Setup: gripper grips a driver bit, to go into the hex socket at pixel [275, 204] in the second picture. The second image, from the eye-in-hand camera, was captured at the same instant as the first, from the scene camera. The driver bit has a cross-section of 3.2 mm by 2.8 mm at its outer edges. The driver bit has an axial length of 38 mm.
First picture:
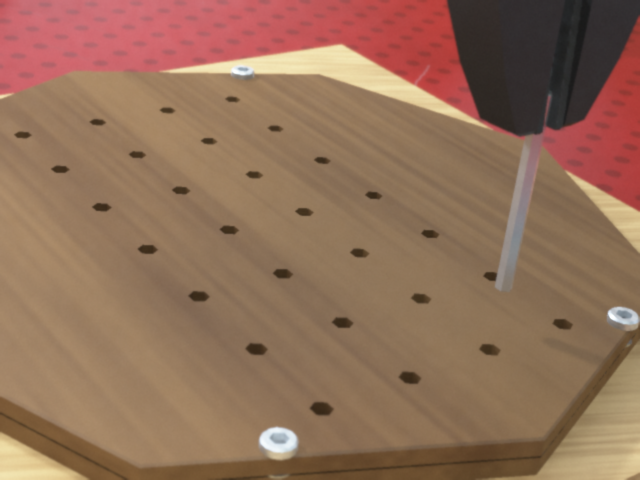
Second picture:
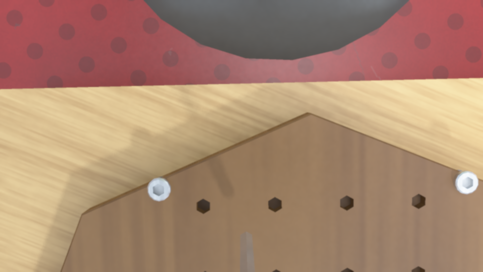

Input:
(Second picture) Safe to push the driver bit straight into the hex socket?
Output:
Not yet. Move the driver bit 7 mm to the right and 6 mm toward the top of the picture. Then slide it straight in.
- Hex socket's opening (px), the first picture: (489, 349)
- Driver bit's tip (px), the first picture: (503, 288)
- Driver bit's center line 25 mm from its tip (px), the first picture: (529, 160)
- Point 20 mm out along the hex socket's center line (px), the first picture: (510, 249)
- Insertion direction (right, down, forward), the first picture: [-0.11, 0.87, 0.48]
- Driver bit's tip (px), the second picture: (246, 237)
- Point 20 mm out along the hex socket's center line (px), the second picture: (281, 225)
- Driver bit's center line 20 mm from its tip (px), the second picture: (247, 266)
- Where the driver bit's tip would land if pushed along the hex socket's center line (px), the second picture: (245, 229)
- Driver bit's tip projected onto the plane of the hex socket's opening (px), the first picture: (496, 321)
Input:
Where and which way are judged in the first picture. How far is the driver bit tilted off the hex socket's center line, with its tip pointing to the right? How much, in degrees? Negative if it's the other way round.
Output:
0
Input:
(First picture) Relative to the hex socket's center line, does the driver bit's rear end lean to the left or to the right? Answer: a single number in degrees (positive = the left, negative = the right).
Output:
0
